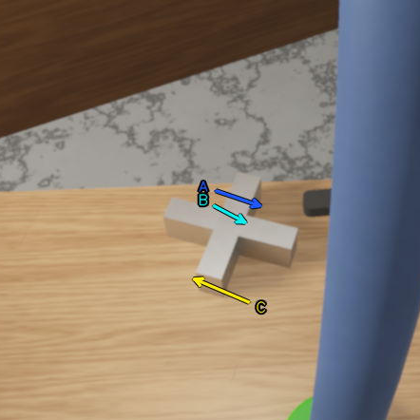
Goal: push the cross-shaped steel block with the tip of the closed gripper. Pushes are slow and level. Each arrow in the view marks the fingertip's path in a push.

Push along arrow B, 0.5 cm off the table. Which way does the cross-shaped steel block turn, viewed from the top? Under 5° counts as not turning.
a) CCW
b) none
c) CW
c
